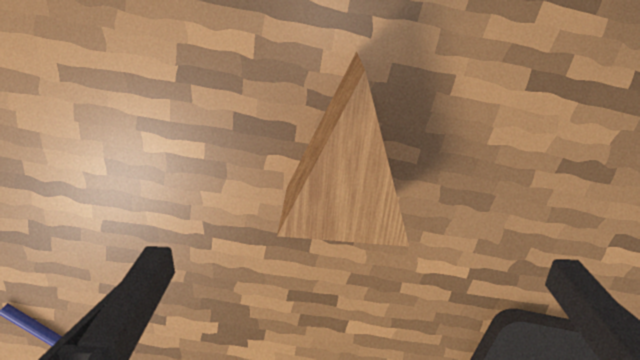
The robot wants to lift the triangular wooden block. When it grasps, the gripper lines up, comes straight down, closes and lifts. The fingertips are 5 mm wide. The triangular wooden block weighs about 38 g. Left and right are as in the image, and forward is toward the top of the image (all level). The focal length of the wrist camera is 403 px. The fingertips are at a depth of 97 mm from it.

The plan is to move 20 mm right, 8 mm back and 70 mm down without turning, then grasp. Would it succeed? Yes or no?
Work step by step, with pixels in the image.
Open fingertips: [284, 170] and [506, 177]
Their height above the table: 17 mm
Way in: clear.
The fingers overlap it by 24 mm from their tips.
Width at the pads: 38 mm
Once gripped, the pads press on it about 20° from head-on.
Weight: about 38 g
Center of mass: [347, 168], 3 mm horizontally from the middle of where it's gripped
The pads can hold that.
Answer: Yes
